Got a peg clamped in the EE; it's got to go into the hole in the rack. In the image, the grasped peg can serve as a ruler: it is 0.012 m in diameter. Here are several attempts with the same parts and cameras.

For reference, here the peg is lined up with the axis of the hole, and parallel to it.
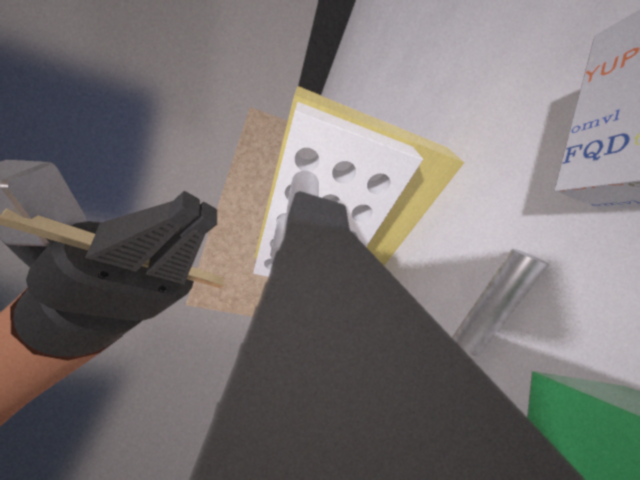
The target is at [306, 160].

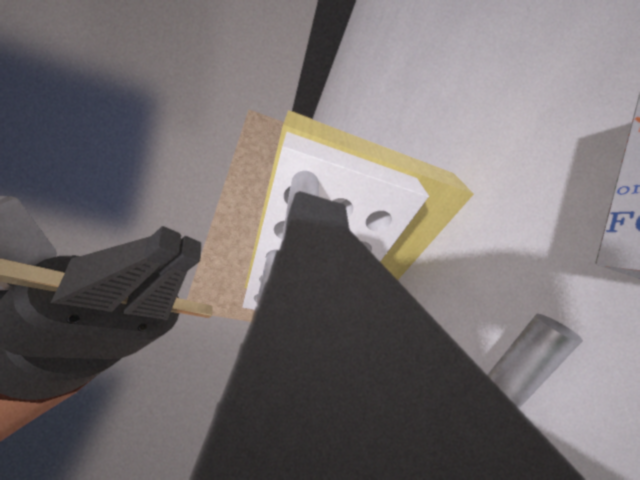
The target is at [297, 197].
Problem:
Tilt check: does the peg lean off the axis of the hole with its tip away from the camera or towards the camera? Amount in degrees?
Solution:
0°
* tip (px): [305, 183]

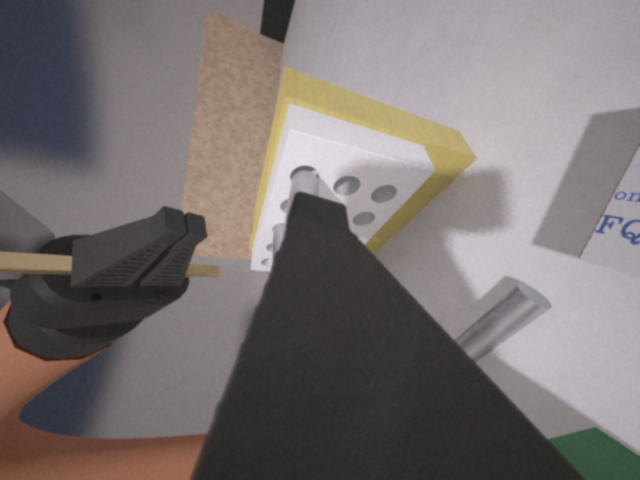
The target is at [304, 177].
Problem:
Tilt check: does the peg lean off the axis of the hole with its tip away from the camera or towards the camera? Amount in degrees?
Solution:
away, 16°
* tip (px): [305, 183]

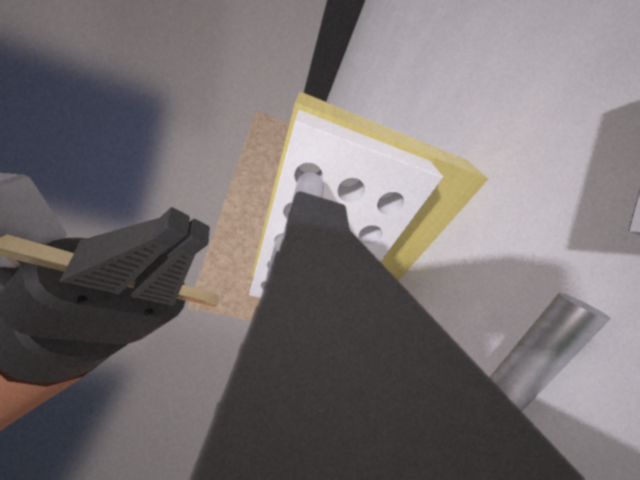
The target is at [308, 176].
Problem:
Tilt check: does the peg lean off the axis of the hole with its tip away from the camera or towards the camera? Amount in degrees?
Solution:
away, 1°
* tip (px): [310, 185]

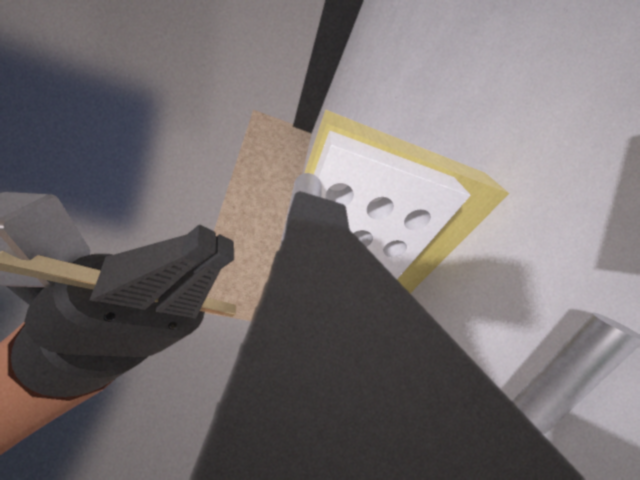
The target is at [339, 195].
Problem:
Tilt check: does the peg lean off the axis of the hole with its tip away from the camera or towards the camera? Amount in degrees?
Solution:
away, 2°
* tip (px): [307, 186]

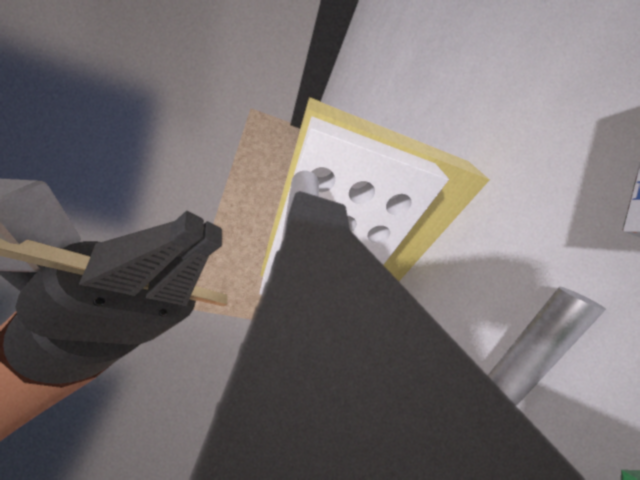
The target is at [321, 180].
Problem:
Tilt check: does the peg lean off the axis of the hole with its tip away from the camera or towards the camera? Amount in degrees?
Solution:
0°
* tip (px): [305, 183]

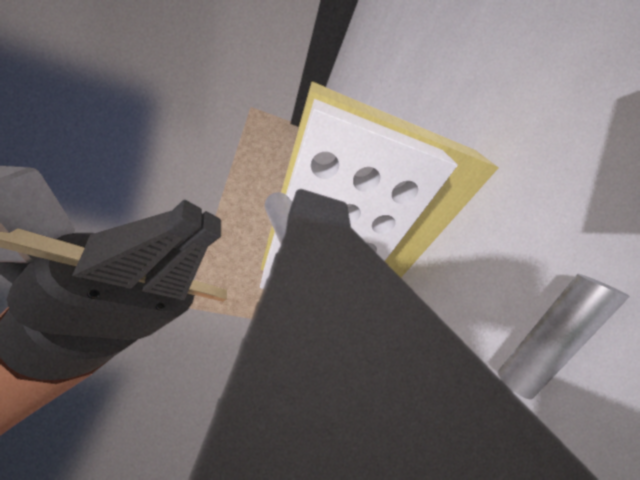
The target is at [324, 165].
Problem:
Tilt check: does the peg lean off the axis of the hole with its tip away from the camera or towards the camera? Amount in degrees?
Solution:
away, 16°
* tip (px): [278, 205]

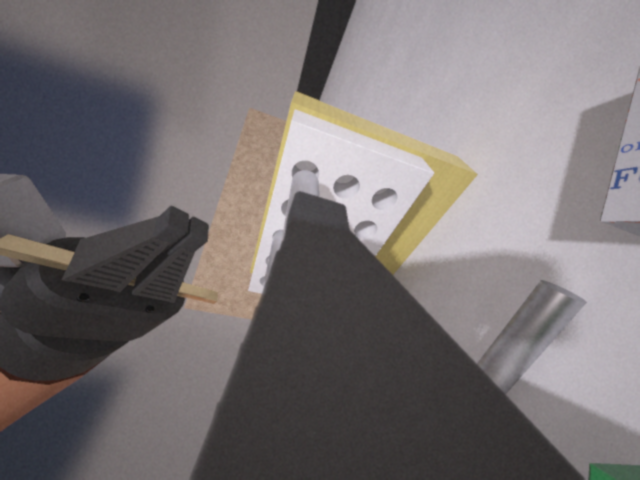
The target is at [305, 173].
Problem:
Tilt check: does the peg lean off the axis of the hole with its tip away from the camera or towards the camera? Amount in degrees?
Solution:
0°
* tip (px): [305, 183]
